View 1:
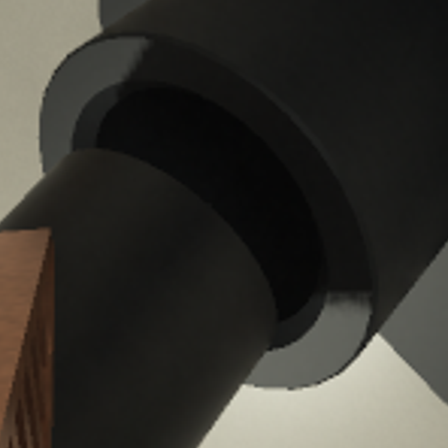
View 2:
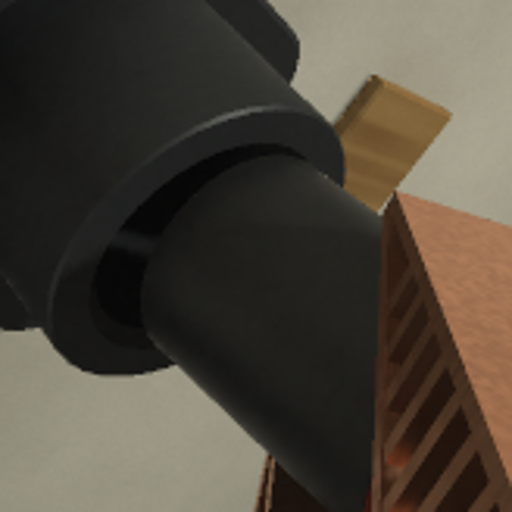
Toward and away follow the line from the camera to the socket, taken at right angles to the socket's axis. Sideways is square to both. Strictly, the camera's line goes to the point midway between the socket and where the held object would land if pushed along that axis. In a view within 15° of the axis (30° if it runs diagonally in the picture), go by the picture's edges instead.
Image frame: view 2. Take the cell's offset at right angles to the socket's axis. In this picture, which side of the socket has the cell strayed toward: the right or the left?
It has strayed toward the right.
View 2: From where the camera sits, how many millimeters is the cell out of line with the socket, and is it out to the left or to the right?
1.9 mm, to the right
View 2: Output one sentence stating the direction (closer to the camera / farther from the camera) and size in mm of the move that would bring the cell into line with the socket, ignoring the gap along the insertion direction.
Move it 0.7 mm farther from the camera.
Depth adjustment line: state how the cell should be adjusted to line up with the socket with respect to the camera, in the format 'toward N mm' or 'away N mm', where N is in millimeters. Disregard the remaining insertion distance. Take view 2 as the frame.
away 0.7 mm
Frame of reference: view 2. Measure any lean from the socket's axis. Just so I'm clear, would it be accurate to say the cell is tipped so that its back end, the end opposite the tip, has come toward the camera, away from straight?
Yes
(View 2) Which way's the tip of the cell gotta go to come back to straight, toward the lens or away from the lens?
Toward
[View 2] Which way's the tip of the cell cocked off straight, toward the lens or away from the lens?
Away
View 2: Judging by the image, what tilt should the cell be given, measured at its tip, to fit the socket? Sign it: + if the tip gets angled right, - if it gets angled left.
7.0°
